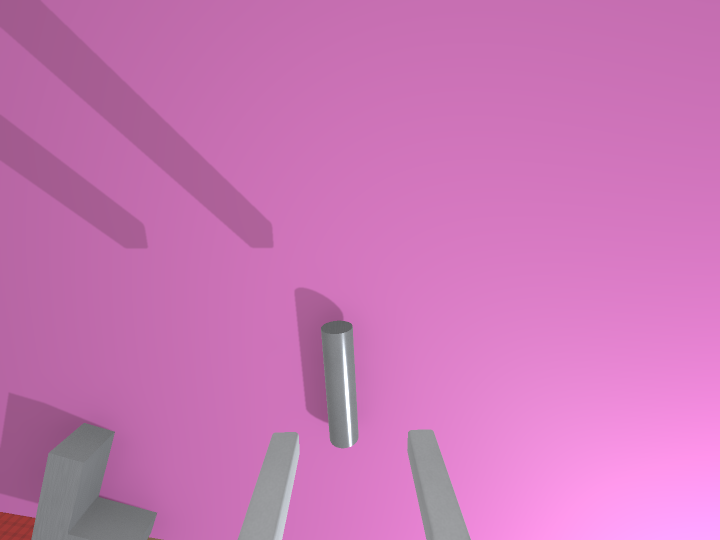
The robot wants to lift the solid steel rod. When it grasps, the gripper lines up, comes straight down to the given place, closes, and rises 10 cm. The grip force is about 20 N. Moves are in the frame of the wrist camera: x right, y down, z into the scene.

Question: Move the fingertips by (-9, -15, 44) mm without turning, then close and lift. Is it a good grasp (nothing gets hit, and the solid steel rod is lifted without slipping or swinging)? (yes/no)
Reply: no
